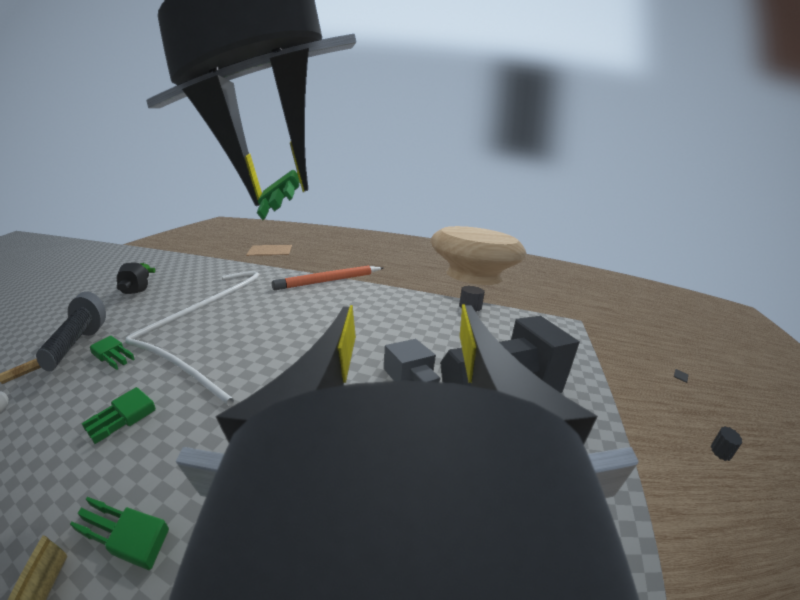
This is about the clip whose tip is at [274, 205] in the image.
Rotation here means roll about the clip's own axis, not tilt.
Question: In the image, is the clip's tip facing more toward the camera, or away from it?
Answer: toward
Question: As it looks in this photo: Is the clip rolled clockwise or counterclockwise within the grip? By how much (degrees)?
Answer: counterclockwise, 20 deg
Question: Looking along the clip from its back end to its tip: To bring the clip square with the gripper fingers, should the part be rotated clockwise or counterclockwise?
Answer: counterclockwise
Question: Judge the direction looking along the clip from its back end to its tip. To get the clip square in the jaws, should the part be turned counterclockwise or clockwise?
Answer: counterclockwise
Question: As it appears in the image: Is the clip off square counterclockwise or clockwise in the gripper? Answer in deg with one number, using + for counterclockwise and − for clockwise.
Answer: +20
